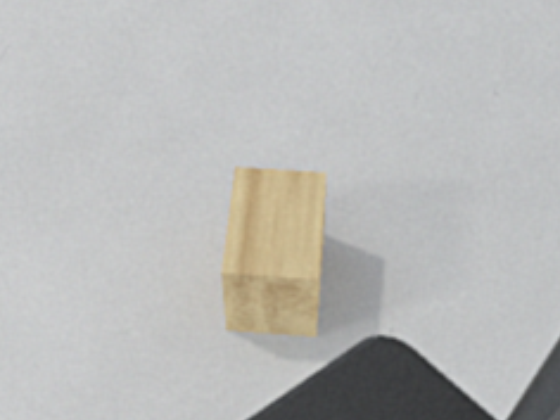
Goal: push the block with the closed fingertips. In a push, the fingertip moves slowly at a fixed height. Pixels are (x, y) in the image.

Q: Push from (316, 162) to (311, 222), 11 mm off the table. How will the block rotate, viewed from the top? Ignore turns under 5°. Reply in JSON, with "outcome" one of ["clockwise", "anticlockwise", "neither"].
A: {"outcome": "clockwise"}
